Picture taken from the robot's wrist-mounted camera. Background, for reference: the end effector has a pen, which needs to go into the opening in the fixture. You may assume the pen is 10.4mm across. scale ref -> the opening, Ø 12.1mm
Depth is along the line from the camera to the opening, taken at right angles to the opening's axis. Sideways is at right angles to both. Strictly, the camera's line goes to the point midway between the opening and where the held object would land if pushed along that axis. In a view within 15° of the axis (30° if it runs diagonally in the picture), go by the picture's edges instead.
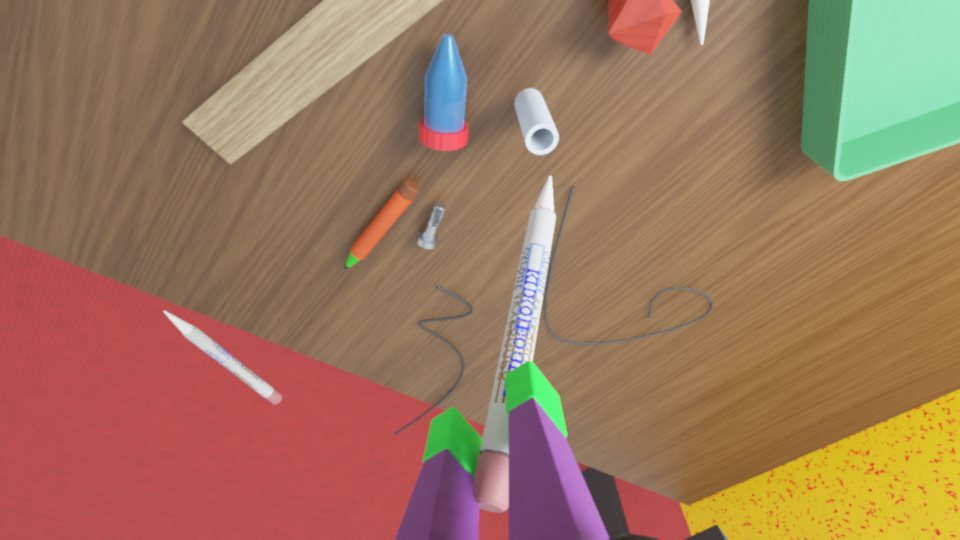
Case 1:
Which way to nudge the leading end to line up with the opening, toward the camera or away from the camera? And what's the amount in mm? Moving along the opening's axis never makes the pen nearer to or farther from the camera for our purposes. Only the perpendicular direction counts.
away, 4 mm
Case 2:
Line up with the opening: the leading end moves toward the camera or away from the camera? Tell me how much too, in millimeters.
away, 4 mm
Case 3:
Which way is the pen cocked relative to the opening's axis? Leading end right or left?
right
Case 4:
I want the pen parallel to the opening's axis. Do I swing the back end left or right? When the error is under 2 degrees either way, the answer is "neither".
right
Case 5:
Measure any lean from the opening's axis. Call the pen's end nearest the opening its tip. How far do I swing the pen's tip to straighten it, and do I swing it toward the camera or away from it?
4°, away from the camera
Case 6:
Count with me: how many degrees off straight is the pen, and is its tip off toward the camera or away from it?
4 degrees, toward the camera.
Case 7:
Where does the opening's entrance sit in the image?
(542, 139)
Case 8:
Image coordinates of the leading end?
(550, 176)
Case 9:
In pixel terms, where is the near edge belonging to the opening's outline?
(538, 129)
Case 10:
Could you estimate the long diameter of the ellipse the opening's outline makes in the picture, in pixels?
24 px
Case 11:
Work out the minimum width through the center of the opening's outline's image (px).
21 px
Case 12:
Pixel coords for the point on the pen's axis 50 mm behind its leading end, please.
(533, 264)
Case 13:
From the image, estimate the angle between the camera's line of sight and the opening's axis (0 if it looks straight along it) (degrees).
28 degrees
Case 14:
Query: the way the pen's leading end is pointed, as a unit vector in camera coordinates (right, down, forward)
[0.21, -0.77, 0.60]
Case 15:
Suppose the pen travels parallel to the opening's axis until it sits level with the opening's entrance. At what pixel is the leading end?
(535, 134)
